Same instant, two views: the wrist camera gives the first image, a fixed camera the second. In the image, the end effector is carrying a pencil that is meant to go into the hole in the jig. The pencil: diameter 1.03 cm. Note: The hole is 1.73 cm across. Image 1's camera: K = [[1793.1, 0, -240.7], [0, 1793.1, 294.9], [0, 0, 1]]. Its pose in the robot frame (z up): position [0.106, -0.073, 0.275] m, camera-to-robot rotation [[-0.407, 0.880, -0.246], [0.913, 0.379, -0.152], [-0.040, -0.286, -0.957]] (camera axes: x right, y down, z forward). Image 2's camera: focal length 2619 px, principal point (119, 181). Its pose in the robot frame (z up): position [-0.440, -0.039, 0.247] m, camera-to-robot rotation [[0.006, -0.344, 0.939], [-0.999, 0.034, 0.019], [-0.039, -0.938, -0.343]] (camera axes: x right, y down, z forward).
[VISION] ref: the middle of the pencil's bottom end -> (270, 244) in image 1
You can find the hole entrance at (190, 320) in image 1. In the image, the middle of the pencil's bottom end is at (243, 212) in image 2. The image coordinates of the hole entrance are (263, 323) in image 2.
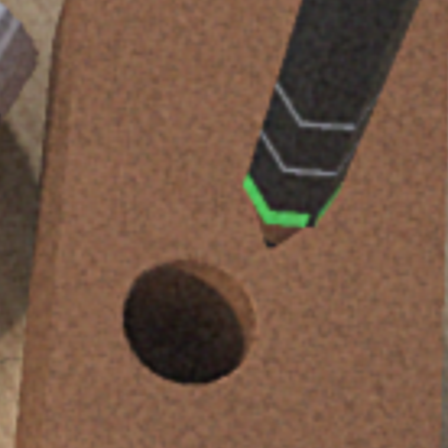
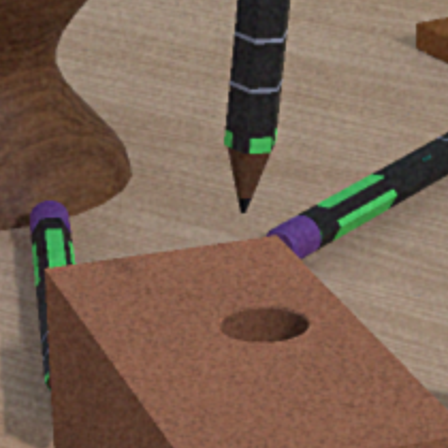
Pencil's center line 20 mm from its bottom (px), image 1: (299, 165)
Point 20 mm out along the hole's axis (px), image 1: (221, 275)
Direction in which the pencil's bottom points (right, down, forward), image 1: [0.10, 0.40, 0.91]
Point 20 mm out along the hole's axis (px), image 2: (261, 227)
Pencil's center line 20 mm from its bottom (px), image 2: (252, 115)
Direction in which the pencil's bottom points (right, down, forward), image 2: [-0.07, 0.90, 0.43]
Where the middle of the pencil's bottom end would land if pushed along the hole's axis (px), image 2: (246, 332)
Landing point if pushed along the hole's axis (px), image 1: (226, 303)

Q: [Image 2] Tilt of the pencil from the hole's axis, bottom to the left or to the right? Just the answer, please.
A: Left

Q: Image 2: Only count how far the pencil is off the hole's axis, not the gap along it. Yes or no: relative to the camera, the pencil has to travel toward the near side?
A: No

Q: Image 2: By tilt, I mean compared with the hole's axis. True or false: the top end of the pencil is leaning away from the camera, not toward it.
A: False

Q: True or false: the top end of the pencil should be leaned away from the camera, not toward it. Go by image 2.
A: True
